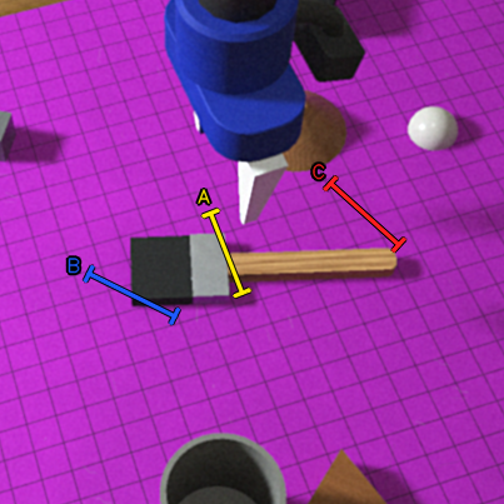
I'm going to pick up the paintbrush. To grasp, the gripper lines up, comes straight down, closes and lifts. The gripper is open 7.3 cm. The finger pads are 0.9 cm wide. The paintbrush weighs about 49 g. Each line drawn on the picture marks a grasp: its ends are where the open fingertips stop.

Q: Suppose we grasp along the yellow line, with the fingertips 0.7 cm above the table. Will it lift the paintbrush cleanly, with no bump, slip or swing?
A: Yes.
